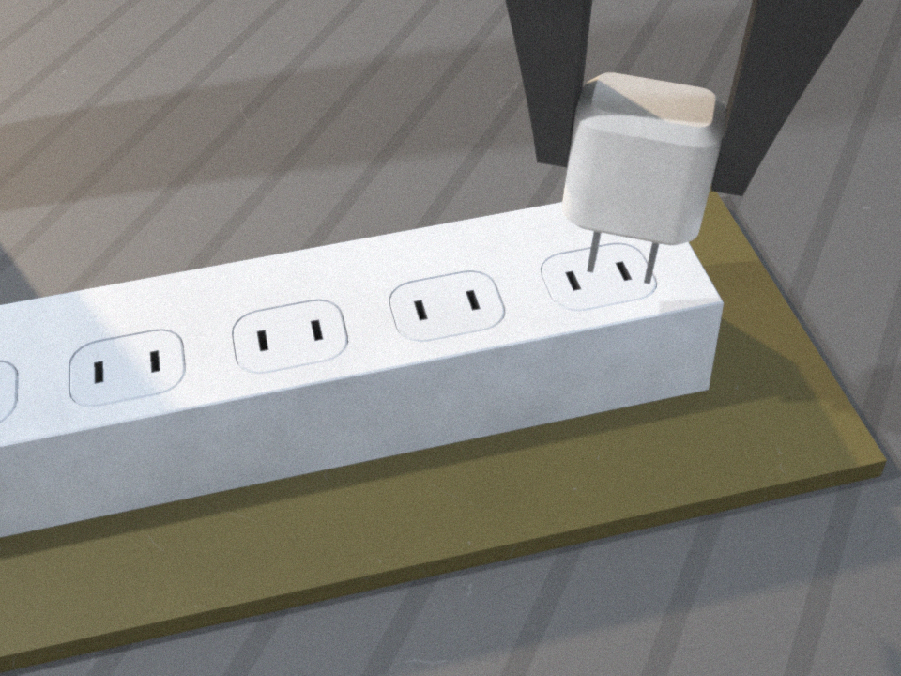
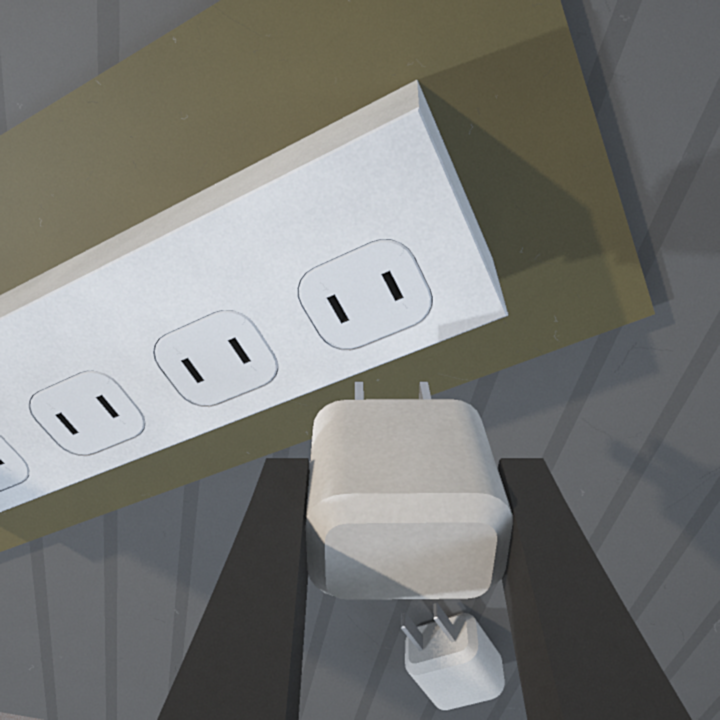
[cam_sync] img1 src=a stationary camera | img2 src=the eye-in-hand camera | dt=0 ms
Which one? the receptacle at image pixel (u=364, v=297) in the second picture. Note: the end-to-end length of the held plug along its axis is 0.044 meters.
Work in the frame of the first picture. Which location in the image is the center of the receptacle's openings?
(598,275)
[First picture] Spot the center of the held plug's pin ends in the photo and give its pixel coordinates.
(619,270)
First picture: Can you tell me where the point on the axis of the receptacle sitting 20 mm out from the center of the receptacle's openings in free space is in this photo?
(602,211)
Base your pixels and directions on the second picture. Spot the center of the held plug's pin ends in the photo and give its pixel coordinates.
(390,394)
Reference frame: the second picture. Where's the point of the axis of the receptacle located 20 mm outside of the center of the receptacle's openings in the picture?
(358,346)
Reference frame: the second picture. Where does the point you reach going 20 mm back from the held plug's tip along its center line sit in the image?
(397,455)
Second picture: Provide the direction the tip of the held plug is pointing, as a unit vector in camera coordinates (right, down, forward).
[-0.02, -0.48, 0.88]
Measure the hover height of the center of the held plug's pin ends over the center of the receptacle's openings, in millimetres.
15.2
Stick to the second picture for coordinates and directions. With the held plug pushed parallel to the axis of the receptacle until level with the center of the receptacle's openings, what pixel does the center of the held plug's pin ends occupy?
(392,354)
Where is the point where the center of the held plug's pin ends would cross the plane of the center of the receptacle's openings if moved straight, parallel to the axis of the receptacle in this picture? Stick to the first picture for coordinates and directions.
(615,318)
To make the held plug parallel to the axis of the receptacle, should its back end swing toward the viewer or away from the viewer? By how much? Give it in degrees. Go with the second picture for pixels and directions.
3.3° away
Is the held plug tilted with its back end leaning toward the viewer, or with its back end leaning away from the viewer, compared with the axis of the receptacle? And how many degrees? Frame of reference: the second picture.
3.3° toward
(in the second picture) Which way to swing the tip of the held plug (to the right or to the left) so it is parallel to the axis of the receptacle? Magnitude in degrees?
4.5° right
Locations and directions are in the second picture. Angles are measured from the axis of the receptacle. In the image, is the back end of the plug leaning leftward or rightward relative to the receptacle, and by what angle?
Rightward, 4.5°
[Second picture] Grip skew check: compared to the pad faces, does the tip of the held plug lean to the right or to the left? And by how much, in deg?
1.0° left
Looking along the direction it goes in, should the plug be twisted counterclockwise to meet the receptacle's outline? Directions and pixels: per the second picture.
Yes.
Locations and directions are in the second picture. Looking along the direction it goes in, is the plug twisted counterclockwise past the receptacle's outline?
No.
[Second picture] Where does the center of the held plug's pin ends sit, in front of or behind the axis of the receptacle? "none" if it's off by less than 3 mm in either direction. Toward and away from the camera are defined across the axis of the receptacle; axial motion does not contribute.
behind
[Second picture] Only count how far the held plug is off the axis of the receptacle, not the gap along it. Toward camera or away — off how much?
13.3 mm away from the camera.
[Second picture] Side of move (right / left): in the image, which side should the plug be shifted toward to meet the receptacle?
Left
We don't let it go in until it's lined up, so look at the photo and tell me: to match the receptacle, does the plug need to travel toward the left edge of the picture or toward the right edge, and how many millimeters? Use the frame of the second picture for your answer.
Toward the left edge, 6.8 mm
